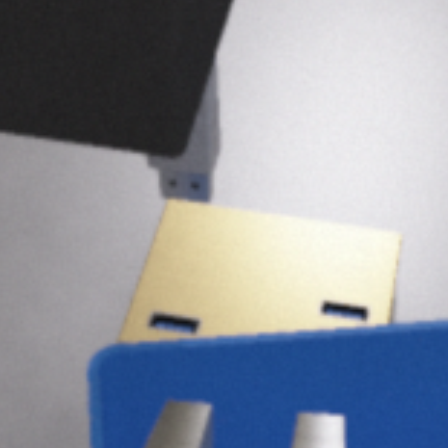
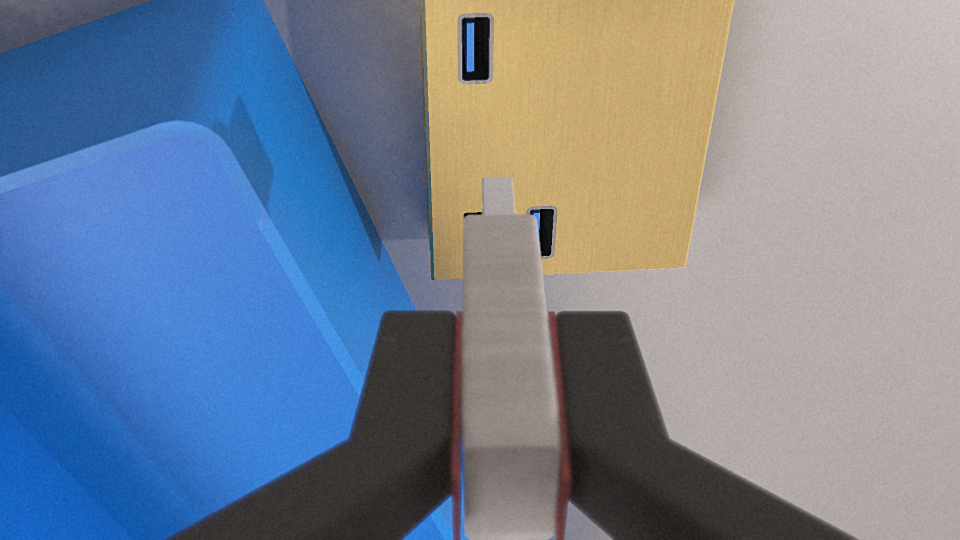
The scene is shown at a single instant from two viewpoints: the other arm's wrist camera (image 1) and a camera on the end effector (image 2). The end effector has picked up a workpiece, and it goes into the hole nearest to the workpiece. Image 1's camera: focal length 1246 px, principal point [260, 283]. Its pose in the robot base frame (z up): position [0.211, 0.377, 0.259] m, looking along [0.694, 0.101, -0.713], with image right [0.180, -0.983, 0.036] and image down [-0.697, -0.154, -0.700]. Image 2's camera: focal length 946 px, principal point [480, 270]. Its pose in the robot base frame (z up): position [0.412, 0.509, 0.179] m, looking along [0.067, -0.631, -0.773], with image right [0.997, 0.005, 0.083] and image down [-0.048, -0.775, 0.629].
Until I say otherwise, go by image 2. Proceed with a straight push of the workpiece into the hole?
No. Swing the workpiece's back end 4 degrees right and 3 degrees away from the camera, pivoting on its leading end. Move the workpiece 1.1 mm right and 3.7 mm towards the camera. Then slide it straight in.
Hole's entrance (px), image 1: [174, 323]
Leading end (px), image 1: [187, 195]
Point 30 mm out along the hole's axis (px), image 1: [172, 240]
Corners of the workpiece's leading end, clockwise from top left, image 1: [164, 185], [214, 191], [210, 205], [160, 198]
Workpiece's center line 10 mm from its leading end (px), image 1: [185, 164]
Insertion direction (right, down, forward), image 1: [-0.04, 0.70, 0.71]
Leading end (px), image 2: [496, 210]
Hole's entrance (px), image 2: [475, 49]
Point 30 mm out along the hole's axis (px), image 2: [490, 133]
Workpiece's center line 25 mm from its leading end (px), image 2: [502, 318]
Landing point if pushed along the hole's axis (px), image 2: [473, 68]
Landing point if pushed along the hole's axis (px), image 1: [188, 326]
